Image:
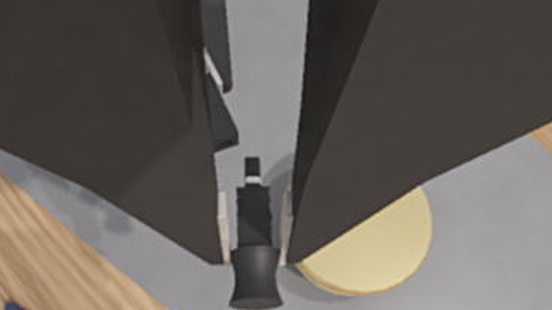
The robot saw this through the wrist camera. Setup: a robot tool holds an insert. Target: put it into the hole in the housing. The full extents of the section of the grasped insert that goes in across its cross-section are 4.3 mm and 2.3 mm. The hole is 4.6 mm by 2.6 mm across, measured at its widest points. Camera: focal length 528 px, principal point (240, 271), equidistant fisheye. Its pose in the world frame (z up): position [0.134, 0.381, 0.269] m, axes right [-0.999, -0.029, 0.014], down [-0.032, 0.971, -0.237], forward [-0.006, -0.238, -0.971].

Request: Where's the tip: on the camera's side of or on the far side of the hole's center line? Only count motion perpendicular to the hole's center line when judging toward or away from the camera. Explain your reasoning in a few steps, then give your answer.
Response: Tip at (252, 158), hole at (225, 144)
Gap along the axis ≈ 8.4 mm
Pushed straight in, it lands at (240, 133)
Its miss has a component of 3.9 px towards the camera
Scale that way ≈ 1.83 px/mm
Offset = 3.9 / 1.83 = 2.1 mm
Final answer: camera's side
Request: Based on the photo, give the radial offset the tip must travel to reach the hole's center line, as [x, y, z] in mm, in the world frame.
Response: [4.1, 1.9, -3.0]
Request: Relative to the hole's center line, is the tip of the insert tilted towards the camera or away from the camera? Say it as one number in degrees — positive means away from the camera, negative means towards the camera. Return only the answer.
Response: 5
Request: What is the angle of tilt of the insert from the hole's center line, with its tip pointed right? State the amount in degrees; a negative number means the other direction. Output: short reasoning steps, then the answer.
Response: Tip at (252, 158)
30 mm back along its center line: (255, 267)
If it were straight, that would be at (298, 260)
The difference has a component of 42.4 px left
At about 4.17 px/mm, that's 42.4 / 4.17 = 10.2 mm
Its tail end leans asin(10.2 / 30) = 20° that way, so its tip points right
Final answer: 20
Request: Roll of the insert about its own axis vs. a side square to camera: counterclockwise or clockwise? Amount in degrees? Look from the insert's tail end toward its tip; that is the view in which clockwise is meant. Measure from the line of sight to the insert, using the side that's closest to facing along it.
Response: Hard to tell from this view: somewhere between 26 degrees clockwise and 17 degrees counterclockwise. A closer look or another angle would help.
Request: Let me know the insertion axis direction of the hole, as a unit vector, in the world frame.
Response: [0.39, -0.92, -0.07]
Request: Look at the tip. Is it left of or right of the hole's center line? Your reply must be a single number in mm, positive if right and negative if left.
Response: 5.0
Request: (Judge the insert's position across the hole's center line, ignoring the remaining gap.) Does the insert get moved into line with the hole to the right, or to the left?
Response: left
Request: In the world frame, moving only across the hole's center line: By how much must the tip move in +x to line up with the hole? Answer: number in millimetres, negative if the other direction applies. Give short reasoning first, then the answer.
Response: Move right ≈ -5.0 mm, along [-0.90, -0.39, 0.19]
Move away from the camera ≈ 2.1 mm, along [-0.20, -0.02, -0.98]
x: -5.0 × -0.9 + 2.1 × -0.2 = 4.1 mm
Final answer: 4.1
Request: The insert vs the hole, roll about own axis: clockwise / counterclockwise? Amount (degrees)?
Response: Unclear from this view: somewhere between 18 degrees clockwise and 25 degrees counterclockwise. A closer look or another angle would help.
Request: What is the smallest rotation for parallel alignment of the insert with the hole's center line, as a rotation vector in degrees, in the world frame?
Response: [0, -1, 20]
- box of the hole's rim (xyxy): [217, 140, 233, 148]
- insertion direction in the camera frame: [-0.36, -0.89, 0.28]
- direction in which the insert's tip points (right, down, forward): [-0.02, -0.95, 0.31]
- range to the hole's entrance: 14.4 cm
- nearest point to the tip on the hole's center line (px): (236, 169)
